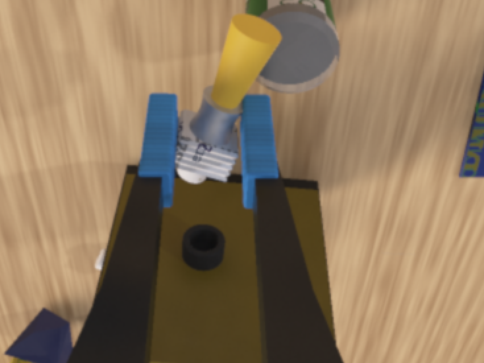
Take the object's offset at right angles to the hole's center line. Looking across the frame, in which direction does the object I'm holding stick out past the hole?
To the left.
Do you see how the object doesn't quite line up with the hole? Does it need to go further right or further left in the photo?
It needs to go further right.
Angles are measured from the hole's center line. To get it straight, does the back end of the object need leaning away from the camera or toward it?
Toward the camera
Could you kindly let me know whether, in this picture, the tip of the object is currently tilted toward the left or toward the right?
The tip is tilted toward the left.
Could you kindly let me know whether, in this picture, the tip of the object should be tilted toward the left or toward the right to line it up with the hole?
The tip should be tilted toward the right.
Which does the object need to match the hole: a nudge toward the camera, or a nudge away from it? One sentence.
It needs a nudge away from the camera.
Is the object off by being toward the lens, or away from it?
Toward the lens, 1.1 mm.
